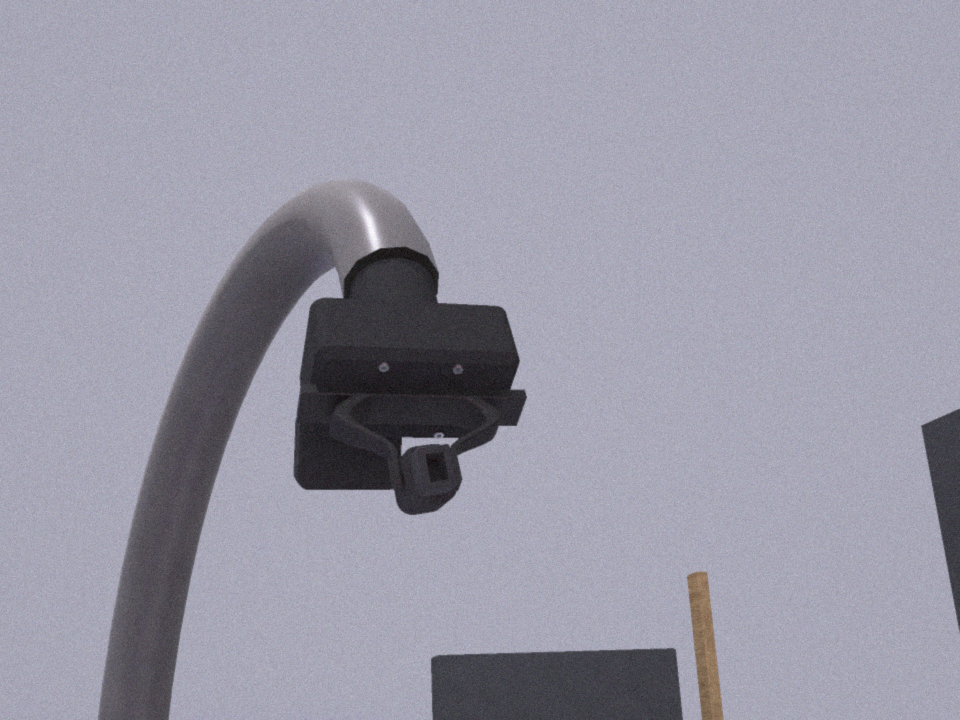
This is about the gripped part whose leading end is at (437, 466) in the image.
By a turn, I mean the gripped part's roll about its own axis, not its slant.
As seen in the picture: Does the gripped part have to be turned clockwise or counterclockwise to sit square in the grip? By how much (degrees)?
clockwise, 8°
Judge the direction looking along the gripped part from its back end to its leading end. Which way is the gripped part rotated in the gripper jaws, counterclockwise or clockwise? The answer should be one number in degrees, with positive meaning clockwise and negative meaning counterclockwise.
8
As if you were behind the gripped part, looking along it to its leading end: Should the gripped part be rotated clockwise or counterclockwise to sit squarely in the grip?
counterclockwise
